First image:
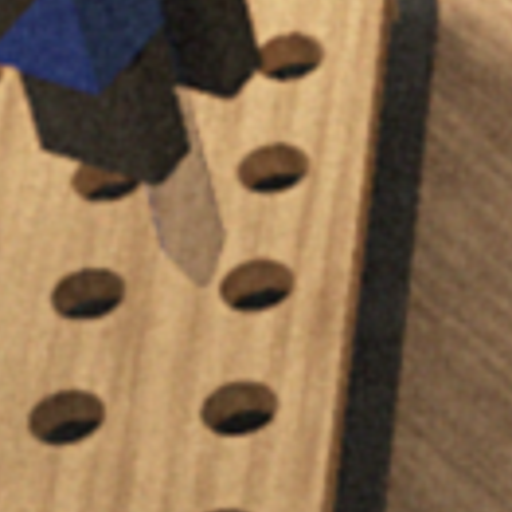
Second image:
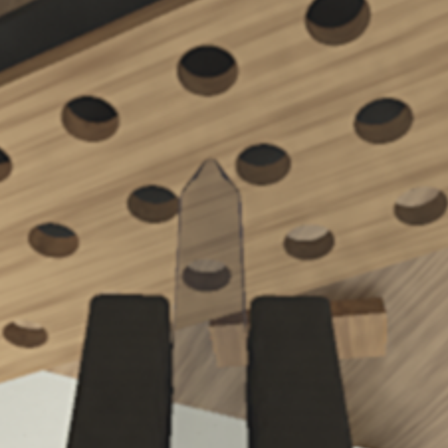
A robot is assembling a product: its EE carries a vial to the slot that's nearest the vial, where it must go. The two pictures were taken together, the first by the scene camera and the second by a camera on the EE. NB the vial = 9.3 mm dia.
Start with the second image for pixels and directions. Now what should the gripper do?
It's lined up and straight, so guide it straight in.
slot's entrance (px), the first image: (239, 408)
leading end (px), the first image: (204, 282)
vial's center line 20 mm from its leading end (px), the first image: (177, 181)
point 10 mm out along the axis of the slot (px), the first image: (227, 361)
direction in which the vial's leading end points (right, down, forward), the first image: [0.06, 0.67, 0.74]
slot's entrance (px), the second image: (207, 71)
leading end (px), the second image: (210, 163)
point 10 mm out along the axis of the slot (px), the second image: (207, 102)
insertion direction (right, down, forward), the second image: [0.01, -0.60, 0.80]
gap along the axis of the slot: 27 mm
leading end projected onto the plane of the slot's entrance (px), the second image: (211, 70)
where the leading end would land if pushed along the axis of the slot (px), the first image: (238, 412)
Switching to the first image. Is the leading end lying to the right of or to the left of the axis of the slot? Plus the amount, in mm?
0 mm
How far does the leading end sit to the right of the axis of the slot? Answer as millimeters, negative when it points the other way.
0
